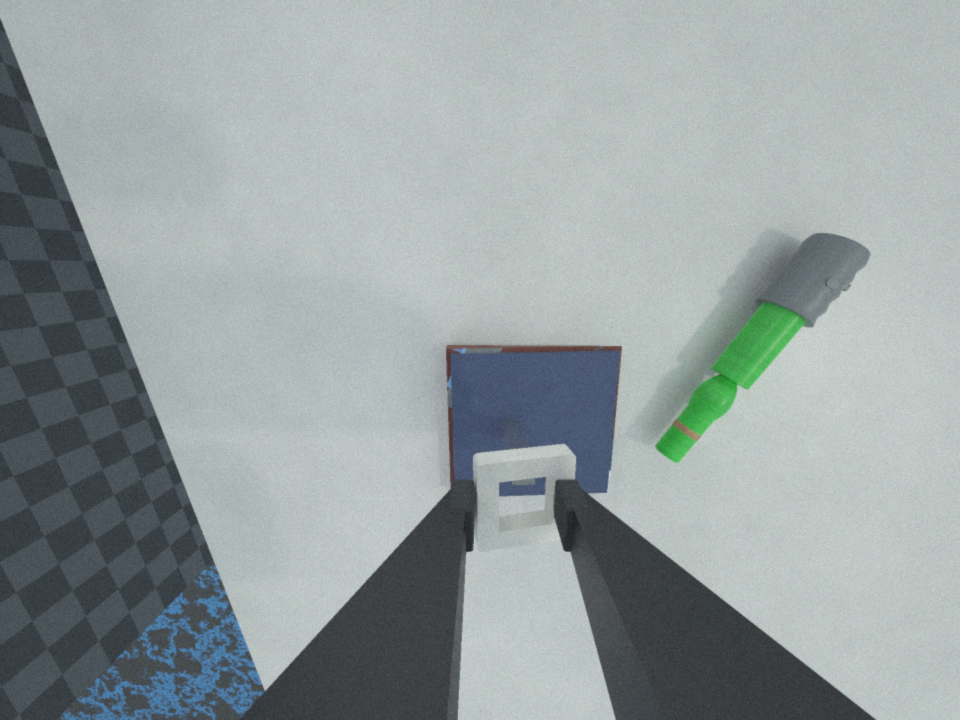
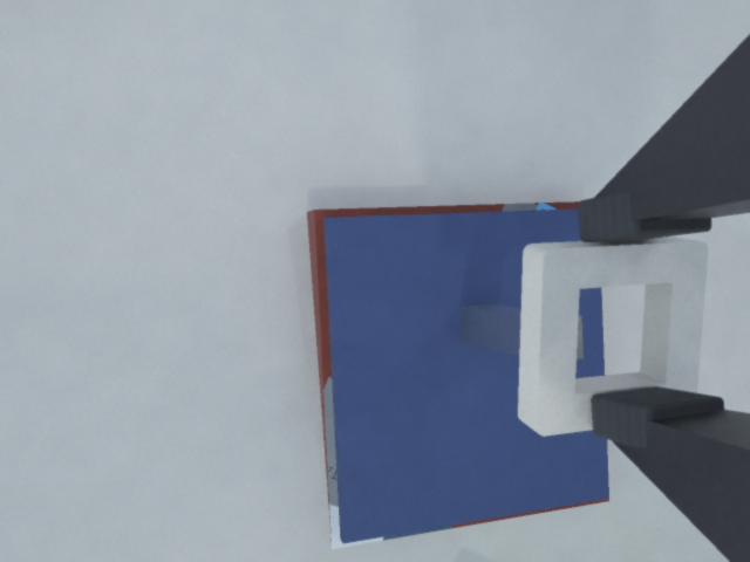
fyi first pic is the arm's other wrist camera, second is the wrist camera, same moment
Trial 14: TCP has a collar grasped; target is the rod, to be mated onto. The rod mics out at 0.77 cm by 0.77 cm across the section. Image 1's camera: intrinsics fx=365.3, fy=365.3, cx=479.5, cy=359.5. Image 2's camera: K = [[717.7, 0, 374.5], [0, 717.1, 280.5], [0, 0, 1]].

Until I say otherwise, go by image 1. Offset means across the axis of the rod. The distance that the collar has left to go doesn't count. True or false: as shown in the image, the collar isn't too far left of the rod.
False
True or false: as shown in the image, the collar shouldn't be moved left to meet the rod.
True
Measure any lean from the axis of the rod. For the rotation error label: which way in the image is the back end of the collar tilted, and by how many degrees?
Right, 8°
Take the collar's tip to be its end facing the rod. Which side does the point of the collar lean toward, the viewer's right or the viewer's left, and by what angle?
The viewer's left, 8°
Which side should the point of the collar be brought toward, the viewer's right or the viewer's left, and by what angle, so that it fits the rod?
The viewer's right, 8°
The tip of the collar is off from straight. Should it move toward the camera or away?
away
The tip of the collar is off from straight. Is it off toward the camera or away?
toward
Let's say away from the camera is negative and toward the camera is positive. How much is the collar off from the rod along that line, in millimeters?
+1.4 mm
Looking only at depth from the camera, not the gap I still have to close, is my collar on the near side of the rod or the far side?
It's on the near side.
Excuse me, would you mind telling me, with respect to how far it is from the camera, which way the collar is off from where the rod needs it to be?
Too near the camera
